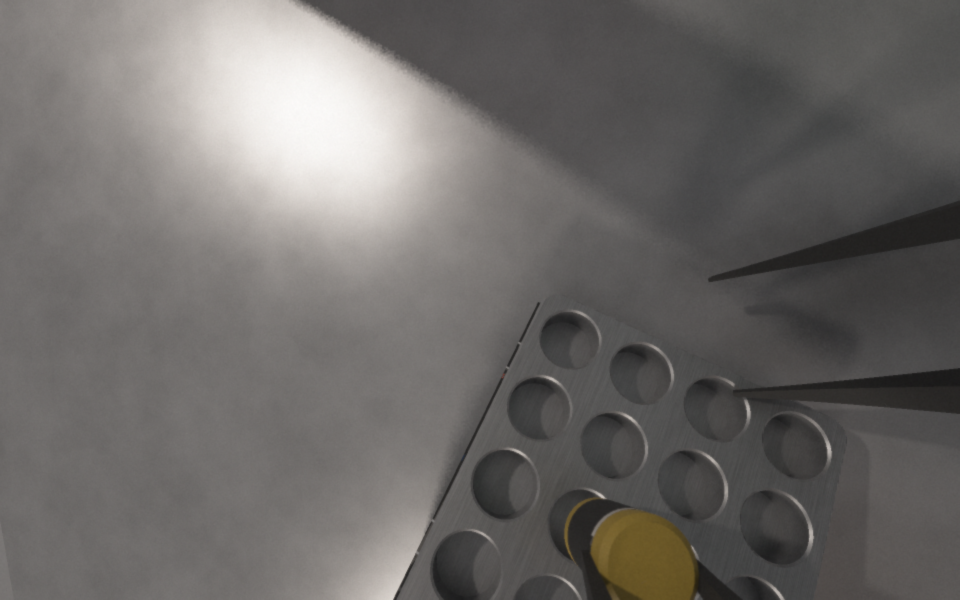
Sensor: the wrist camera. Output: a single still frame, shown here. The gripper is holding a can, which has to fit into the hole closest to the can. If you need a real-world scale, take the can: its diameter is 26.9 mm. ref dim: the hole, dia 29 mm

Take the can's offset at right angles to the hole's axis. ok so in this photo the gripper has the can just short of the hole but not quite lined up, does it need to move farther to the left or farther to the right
farther to the left
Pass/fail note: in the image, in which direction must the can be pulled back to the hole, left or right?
Left
